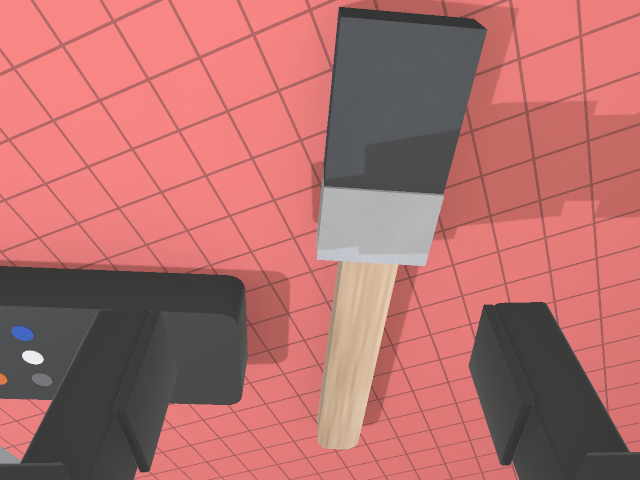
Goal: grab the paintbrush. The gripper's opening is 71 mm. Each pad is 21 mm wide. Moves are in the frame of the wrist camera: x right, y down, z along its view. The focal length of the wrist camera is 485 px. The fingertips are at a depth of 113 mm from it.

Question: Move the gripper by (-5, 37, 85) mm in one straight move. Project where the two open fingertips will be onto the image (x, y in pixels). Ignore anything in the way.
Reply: (221, 388) and (394, 385)

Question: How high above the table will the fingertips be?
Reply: 8 mm

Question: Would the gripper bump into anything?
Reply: Yes
